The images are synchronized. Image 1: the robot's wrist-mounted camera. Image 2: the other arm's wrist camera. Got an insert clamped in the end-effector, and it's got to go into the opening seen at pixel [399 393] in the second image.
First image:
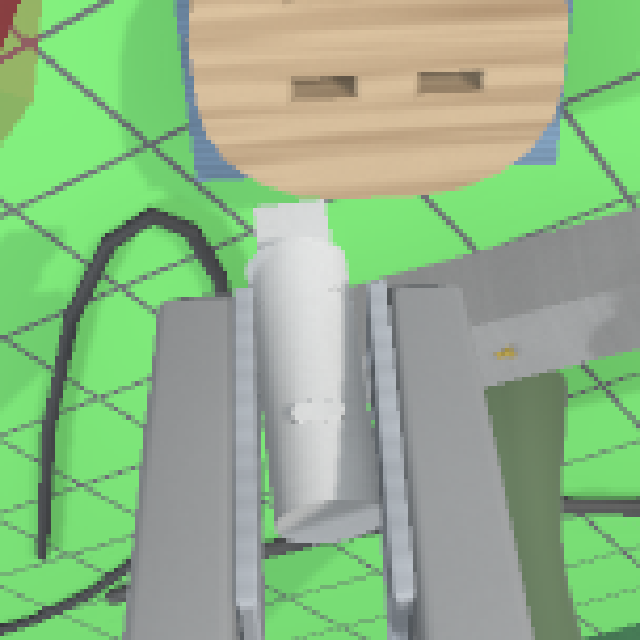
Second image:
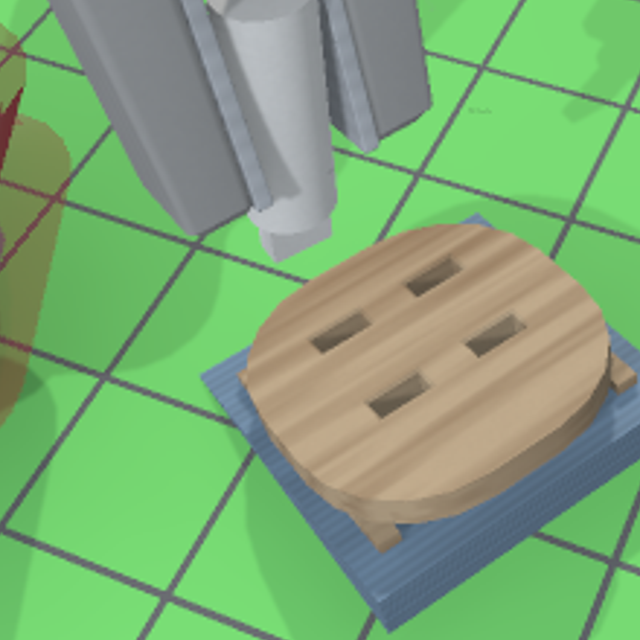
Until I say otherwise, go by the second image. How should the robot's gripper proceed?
Tilt the insert's back end 7° to the left and 8° further from the camera, pivoting on its leading end. Shift the insert 6.0 mm to the right and 3.3 mm nearer to the camera. Then push it straight in.
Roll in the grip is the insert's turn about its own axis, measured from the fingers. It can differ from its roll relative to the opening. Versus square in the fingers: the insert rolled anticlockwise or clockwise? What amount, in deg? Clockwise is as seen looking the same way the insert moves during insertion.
0°
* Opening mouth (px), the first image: [324, 90]
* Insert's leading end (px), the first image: [289, 211]
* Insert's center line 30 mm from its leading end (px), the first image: [324, 480]
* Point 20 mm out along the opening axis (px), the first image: [333, 210]
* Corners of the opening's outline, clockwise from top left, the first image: [291, 81], [356, 78], [357, 99], [292, 103]
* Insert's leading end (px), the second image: [297, 242]
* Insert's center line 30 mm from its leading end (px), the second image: [266, 24]
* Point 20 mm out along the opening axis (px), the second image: [366, 278]
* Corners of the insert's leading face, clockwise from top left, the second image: [261, 248], [319, 220], [332, 236], [275, 265]
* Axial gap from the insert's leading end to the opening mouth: 25.1 mm
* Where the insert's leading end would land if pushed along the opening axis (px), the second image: [346, 389]
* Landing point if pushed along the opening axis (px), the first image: [282, 58]
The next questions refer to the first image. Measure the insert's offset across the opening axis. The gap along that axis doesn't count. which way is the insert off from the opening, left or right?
left
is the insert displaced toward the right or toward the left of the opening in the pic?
toward the left
